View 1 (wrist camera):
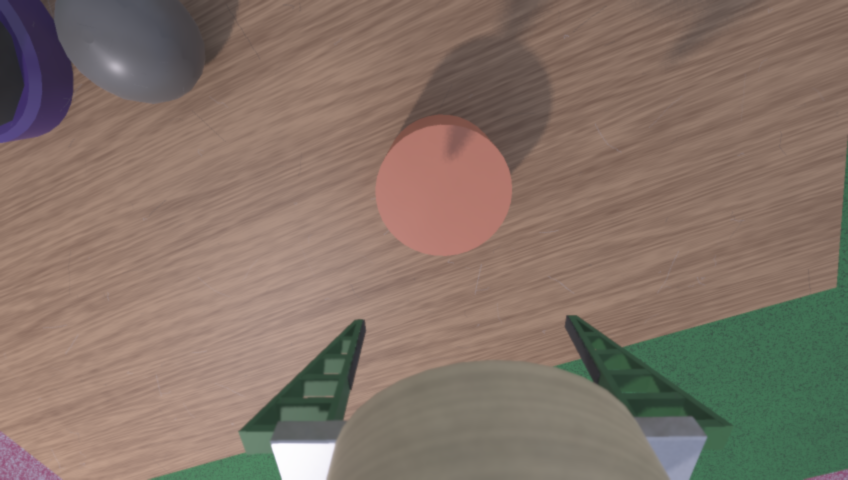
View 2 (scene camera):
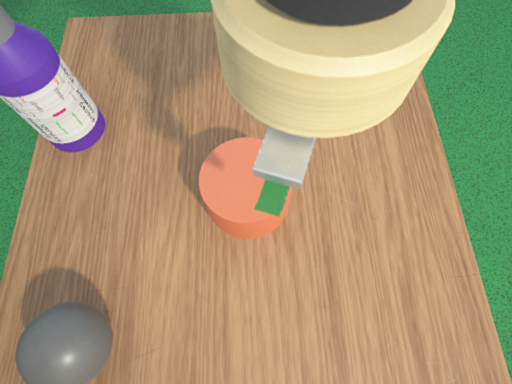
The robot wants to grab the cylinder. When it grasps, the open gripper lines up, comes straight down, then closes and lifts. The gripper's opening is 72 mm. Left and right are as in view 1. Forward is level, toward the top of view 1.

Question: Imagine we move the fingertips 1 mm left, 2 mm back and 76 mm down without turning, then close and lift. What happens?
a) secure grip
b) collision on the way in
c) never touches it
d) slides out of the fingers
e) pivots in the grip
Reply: d

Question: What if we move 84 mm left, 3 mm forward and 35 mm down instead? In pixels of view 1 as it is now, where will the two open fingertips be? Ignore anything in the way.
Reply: (191, 268) and (350, 264)

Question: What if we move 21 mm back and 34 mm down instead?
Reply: (380, 316) and (533, 313)
